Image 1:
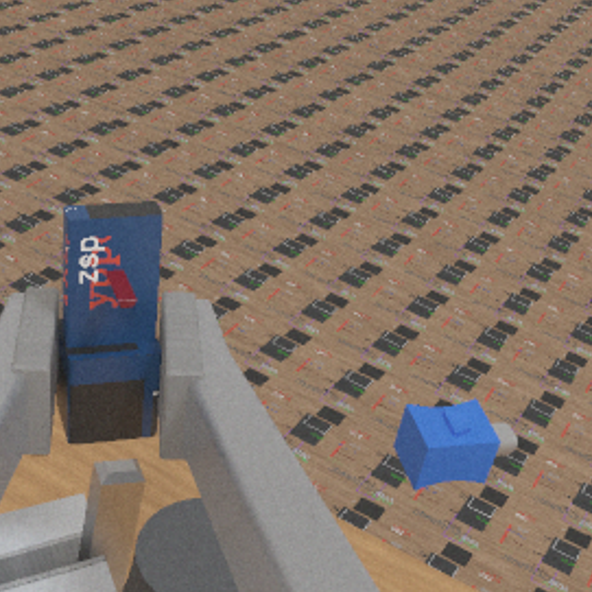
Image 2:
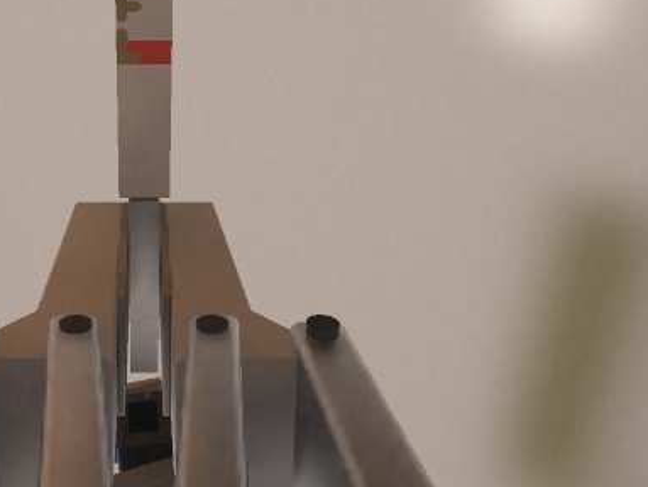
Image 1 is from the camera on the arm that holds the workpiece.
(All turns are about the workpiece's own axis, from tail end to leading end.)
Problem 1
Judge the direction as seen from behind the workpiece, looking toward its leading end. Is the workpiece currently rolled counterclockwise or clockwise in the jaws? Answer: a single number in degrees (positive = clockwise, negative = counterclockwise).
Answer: -13
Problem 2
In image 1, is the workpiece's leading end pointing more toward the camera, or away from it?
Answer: away
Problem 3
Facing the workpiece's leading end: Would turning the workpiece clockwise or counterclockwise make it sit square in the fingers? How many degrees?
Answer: 13° counterclockwise
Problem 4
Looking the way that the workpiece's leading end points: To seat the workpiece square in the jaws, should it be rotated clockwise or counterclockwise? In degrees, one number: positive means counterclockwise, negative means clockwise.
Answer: -13
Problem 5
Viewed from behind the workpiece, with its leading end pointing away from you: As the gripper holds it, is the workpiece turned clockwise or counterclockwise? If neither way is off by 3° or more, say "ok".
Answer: counterclockwise
